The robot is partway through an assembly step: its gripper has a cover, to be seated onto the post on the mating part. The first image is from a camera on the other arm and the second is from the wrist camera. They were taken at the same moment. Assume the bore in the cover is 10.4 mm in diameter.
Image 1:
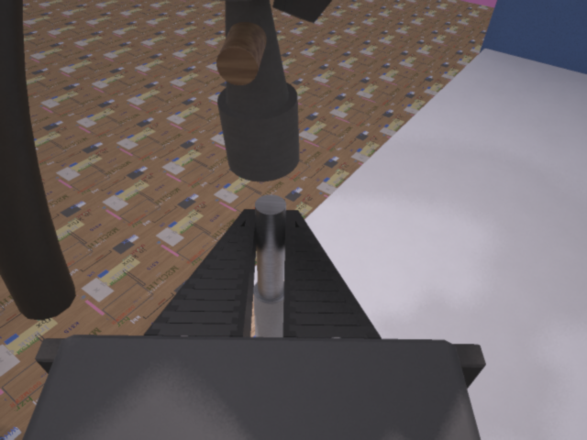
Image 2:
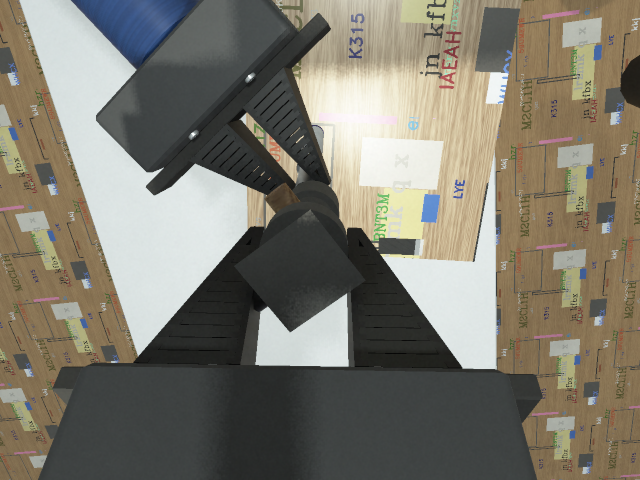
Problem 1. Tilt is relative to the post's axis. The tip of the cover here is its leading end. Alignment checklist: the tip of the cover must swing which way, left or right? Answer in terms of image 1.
left
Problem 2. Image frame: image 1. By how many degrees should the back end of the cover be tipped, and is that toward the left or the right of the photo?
4.0°, toward the right.
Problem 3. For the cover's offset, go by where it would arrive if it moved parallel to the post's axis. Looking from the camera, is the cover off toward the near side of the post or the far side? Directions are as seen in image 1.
Far side
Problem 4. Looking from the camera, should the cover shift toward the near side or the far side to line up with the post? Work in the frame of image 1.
Near side
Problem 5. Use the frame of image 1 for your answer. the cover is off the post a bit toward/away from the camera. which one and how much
away, 3.7 mm
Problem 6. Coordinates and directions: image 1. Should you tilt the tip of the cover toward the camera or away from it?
toward
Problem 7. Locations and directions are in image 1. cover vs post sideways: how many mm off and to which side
1.9 mm, left
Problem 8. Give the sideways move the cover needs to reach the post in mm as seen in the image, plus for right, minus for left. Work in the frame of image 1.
+1.9 mm
